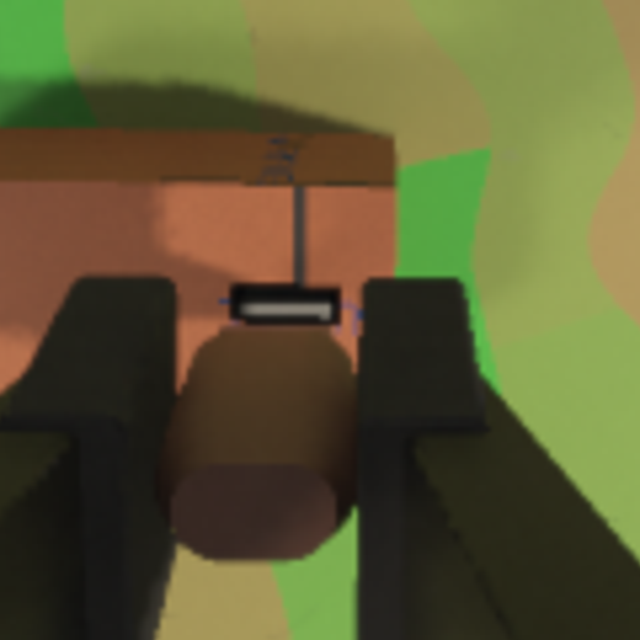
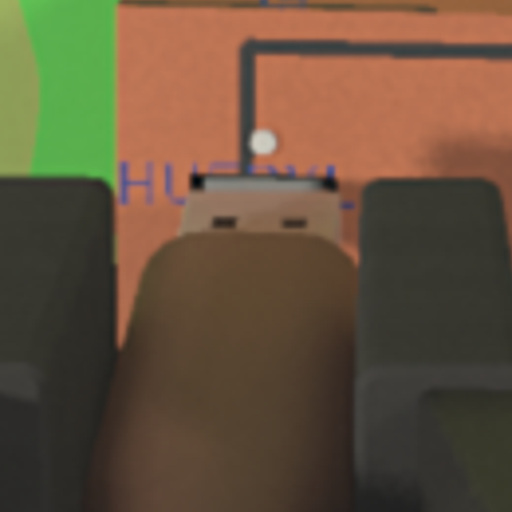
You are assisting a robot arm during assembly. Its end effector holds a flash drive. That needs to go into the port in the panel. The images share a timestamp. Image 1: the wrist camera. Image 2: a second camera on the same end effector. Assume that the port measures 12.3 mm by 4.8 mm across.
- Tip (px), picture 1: (276, 345)
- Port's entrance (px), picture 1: (286, 304)
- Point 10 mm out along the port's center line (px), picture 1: (280, 337)
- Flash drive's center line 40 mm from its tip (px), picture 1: (257, 480)
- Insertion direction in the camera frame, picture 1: [0.00, -0.21, 0.98]
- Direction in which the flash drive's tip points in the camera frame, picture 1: [-0.02, -0.11, 0.99]
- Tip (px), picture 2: (265, 215)
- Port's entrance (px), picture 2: (262, 201)
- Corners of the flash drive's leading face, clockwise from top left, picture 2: (188, 188), (341, 190), (341, 242), (189, 240)
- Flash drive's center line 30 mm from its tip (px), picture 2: (231, 425)
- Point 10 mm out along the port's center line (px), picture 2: (256, 246)
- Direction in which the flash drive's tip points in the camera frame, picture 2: [0.03, -0.32, 0.95]
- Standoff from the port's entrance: 7.7 mm
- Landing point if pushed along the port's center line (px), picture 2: (269, 181)
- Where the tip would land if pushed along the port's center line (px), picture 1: (280, 318)

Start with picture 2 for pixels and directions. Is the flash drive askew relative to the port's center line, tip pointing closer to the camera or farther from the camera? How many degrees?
Closer, 6°

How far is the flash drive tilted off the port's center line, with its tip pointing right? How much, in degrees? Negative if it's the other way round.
0

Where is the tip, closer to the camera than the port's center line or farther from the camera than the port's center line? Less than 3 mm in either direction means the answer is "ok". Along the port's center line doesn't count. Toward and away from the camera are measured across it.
ok

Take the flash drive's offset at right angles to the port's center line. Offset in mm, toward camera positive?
1.8 mm

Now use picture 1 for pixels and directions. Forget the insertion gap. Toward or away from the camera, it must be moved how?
Toward the camera

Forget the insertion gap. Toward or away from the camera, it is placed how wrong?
Too far away from the camera
